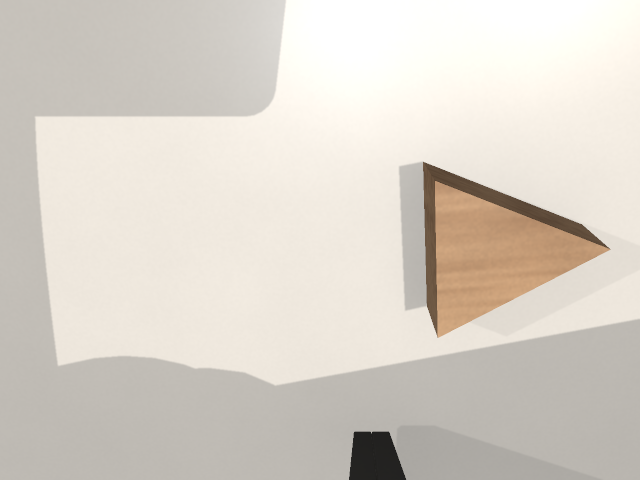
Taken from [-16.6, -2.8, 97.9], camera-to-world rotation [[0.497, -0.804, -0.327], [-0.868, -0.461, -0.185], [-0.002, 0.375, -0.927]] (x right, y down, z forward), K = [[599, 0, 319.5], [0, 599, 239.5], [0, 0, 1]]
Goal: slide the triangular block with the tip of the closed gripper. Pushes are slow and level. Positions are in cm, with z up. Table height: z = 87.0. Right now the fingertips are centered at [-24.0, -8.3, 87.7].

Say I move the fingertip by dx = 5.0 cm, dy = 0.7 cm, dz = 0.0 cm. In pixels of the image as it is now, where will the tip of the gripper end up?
[478, 255]

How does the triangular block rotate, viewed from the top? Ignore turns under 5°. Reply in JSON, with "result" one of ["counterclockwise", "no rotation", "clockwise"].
{"result": "clockwise"}
